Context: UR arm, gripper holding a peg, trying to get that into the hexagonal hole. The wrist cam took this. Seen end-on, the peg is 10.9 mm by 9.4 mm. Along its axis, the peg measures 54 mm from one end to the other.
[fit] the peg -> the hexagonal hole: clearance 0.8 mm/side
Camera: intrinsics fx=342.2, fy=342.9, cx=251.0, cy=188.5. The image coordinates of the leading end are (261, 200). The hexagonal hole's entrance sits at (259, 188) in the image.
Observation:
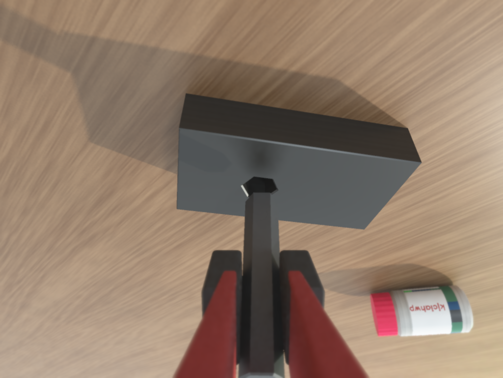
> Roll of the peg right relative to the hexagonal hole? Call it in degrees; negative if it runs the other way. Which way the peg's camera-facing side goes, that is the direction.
-11
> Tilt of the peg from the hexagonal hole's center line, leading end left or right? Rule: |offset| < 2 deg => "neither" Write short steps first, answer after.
Leading end at (261, 200)
50 mm back along its center line: (261, 361)
If it were straight, that would be at (264, 365)
The difference has a component of 2.7 px left
At about 4.12 px/mm, that's 2.7 / 4.12 = 0.7 mm
Its rear end leans asin(0.7 / 50) = 1° that way, so its leading end points right
=> neither
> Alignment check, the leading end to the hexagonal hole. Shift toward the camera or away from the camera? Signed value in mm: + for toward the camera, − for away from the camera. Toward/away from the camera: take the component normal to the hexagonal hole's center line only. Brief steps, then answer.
Leading end at (261, 200), hexagonal hole at (259, 188)
Gap along the axis ≈ 7.9 mm
Pushed straight in, it lands at (261, 182)
Its miss has a component of 5.6 px toward the camera
Scale that way ≈ 1.76 px/mm
Offset = 5.6 / 1.76 = 3.2 mm
=> -3.2
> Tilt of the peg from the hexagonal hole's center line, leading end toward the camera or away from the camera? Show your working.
Leading end at (261, 200)
50 mm back along its center line: (261, 361)
If it were straight, that would be at (264, 365)
The difference has a component of 2.9 px toward the camera
At about 0.89 px/mm, that's 2.9 / 0.89 = 3.3 mm
Its rear end leans asin(3.3 / 50) = 4° that way, so its leading end points away from the camera
=> away
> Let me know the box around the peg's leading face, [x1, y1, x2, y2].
[247, 192, 275, 208]
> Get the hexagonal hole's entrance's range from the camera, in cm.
12.3 cm
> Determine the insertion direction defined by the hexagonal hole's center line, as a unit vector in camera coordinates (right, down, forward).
[0.01, -0.79, 0.62]
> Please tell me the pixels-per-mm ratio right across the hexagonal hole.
2.8
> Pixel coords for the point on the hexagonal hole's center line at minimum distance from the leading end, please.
(260, 206)
